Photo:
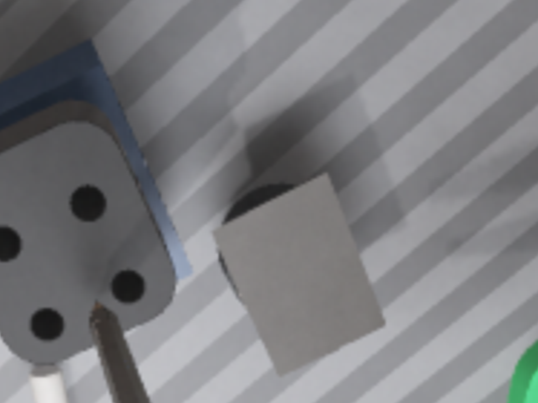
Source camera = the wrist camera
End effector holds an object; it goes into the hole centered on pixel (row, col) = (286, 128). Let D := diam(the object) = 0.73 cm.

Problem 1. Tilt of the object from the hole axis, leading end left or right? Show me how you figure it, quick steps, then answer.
Leading end at [96, 302]
50 mm back along its center line: [119, 369]
If it were straight, that would be at [106, 375]
The difference has a component of 14.4 px right
At about 4.59 px/mm, that's 14.4 / 4.59 = 3.1 mm
Its tail end leans asin(3.1 / 50) = 4° that way, so its leading end points left
So: left
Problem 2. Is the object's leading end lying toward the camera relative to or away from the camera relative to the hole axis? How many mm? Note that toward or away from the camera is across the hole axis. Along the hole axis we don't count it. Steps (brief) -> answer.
Leading end at [96, 302], hole at [128, 286]
Gap along the axis ≈ 2.9 mm
Pushed straight in, it lands at [95, 299]
Its miss has a component of 6.4 px away from the camera
Scale that way ≈ 3.71 px/mm
Offset = 6.4 / 3.71 = 1.7 mm
So: away, 1.7 mm
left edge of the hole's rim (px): [111, 289]
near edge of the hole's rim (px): [125, 270]
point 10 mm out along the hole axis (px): [131, 299]
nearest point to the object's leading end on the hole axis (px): [129, 290]
